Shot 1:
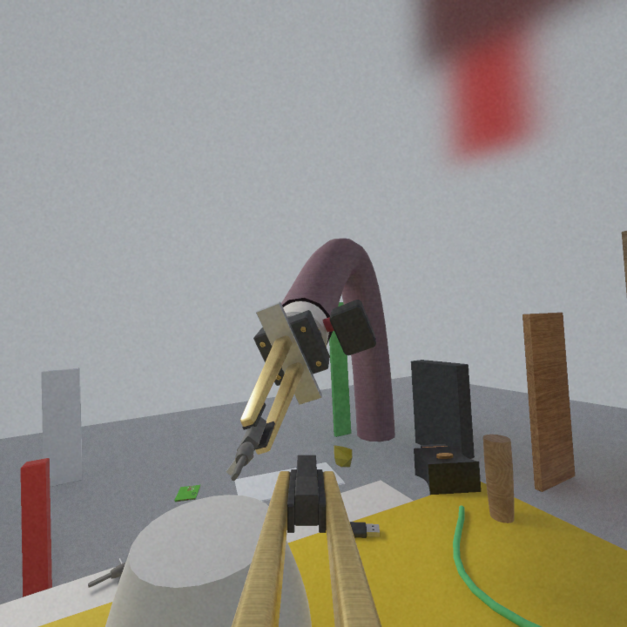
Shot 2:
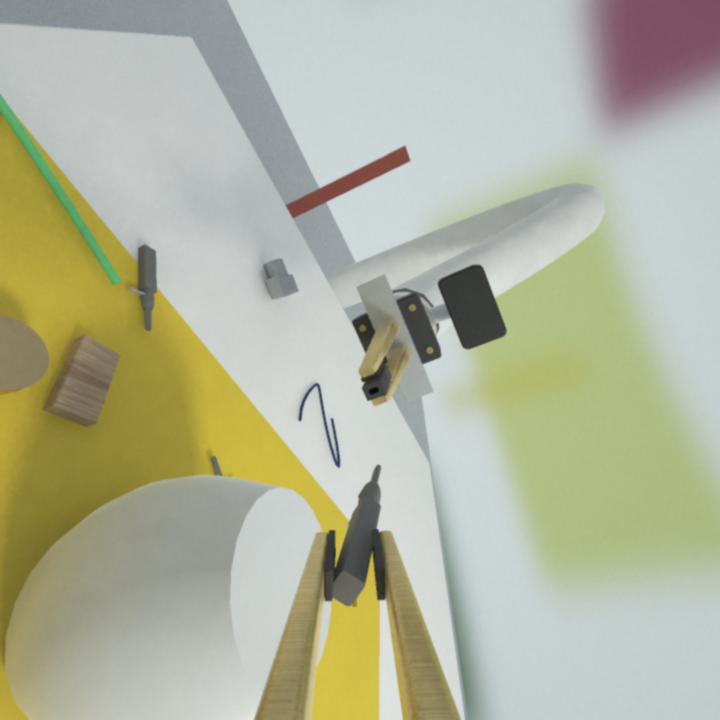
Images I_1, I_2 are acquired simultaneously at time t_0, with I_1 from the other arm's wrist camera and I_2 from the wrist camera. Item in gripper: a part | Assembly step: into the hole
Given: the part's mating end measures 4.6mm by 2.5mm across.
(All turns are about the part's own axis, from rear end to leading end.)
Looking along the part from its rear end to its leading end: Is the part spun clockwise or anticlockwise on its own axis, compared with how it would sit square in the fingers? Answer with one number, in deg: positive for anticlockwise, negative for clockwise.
-30

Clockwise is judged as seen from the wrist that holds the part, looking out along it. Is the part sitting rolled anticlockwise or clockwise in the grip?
Clockwise
